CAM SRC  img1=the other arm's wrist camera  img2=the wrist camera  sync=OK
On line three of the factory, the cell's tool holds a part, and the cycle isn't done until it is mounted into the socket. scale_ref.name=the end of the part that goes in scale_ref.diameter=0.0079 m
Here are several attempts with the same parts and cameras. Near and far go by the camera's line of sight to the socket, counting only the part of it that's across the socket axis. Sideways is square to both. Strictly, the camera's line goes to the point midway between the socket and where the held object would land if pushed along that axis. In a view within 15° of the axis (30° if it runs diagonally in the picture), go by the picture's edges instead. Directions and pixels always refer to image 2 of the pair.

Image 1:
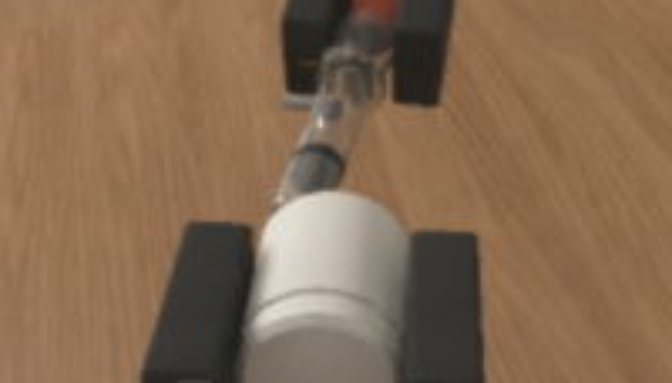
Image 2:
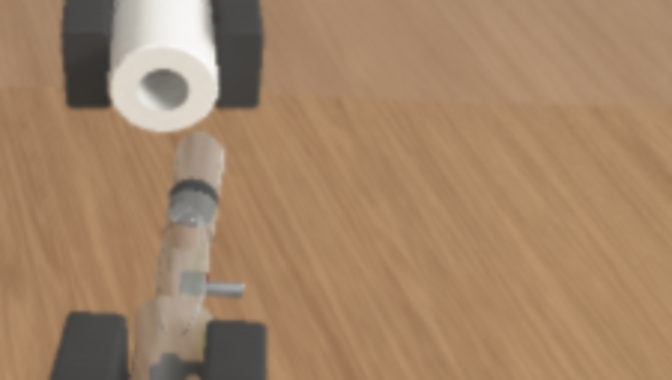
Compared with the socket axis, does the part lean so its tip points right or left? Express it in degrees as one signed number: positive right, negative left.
7

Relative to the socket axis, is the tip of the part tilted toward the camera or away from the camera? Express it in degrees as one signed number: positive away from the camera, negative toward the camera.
0

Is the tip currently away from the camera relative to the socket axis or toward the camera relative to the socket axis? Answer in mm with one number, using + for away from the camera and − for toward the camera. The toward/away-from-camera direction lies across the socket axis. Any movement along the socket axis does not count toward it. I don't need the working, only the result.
4

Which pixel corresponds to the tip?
(200, 151)

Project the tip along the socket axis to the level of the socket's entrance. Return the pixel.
(198, 109)

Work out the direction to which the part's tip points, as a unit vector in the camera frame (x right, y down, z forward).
[0.08, -0.71, 0.70]

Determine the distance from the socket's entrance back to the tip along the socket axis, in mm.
11 mm

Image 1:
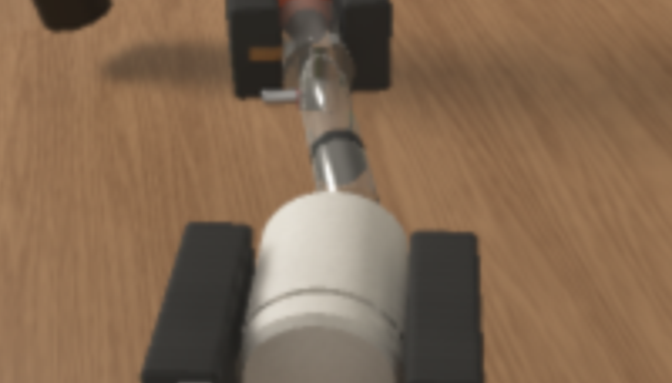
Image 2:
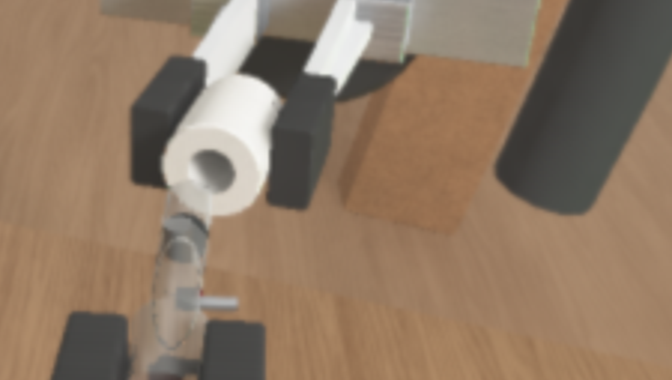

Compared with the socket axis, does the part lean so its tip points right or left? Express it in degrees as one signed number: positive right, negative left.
-11

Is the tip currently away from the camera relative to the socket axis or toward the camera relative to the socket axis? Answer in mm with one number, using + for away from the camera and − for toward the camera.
1

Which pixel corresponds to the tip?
(189, 198)

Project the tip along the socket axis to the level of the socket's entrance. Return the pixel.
(204, 173)

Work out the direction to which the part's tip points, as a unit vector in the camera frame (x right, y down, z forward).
[0.05, -0.54, 0.84]

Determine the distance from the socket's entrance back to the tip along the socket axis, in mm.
10 mm

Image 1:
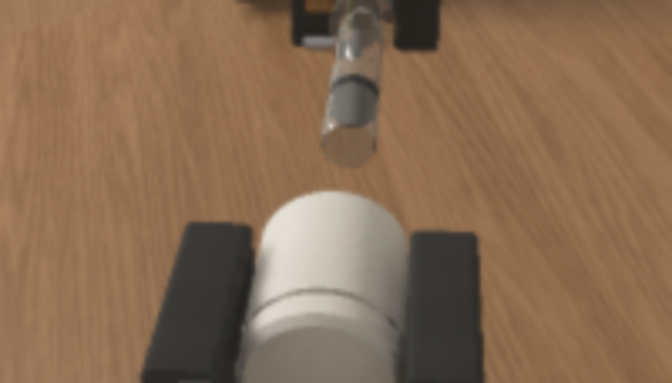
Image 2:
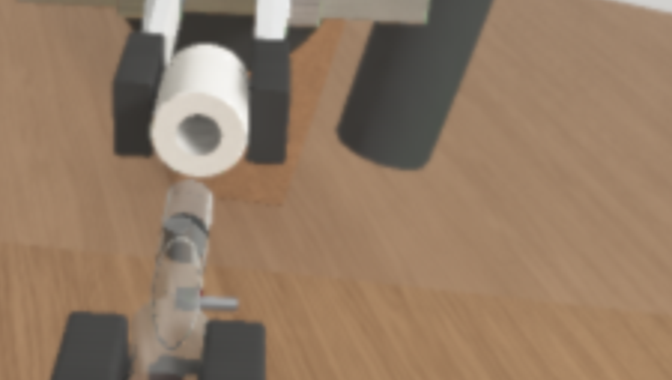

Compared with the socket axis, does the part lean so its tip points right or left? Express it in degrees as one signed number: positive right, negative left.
0

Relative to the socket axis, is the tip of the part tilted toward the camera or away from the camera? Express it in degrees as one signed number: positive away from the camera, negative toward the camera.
0

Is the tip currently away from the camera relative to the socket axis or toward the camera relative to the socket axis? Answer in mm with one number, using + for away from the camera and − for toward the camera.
0

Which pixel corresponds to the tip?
(189, 198)

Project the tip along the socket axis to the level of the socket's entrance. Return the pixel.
(198, 135)

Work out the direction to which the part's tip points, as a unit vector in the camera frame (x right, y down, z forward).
[0.05, -0.54, 0.84]

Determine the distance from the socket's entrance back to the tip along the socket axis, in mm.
25 mm
